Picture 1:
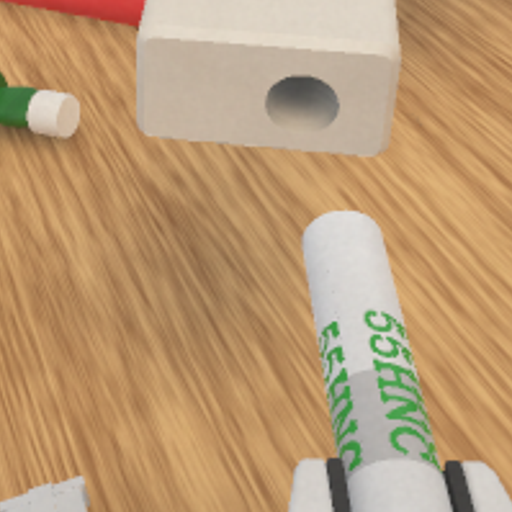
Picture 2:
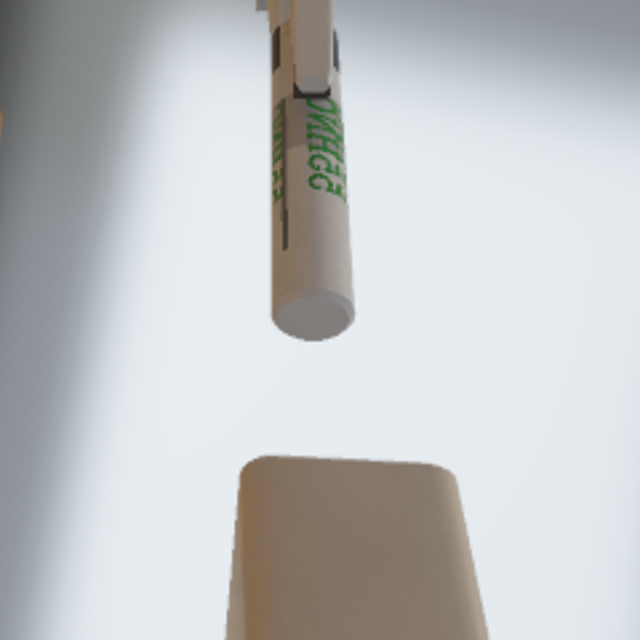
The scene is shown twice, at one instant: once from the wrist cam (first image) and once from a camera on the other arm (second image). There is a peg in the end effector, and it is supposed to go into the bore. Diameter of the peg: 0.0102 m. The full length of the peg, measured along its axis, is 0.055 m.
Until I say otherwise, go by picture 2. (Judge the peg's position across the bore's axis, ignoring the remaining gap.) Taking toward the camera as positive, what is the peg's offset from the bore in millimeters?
5.3 mm

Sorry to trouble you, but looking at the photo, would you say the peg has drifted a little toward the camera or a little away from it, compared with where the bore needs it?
toward

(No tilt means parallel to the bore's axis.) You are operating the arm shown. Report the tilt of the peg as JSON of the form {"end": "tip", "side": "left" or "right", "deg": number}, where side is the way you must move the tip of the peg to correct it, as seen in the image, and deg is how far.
{"end": "tip", "side": "right", "deg": 3}

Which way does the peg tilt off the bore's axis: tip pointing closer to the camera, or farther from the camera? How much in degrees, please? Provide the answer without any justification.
7° farther

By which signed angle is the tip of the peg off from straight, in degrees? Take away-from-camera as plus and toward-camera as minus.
+7°

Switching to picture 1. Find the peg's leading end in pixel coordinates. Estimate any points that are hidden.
(341, 236)

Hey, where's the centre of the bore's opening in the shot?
(301, 105)

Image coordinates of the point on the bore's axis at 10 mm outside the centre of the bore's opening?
(301, 148)

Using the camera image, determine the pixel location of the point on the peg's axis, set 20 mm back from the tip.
(366, 358)

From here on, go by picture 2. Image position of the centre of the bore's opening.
(327, 530)

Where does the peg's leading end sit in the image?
(312, 319)

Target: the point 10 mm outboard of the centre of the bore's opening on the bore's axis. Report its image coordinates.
(319, 457)

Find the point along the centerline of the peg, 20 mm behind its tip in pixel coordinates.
(309, 203)

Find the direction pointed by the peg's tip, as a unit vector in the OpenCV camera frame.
[-0.13, 0.72, -0.68]

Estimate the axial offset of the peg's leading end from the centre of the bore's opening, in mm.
26.9

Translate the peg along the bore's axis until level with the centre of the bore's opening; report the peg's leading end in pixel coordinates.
(331, 500)

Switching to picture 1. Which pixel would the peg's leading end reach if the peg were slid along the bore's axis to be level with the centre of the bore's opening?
(338, 108)

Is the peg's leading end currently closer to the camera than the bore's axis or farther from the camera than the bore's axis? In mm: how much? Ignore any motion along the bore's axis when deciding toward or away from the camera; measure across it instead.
0.5 mm farther
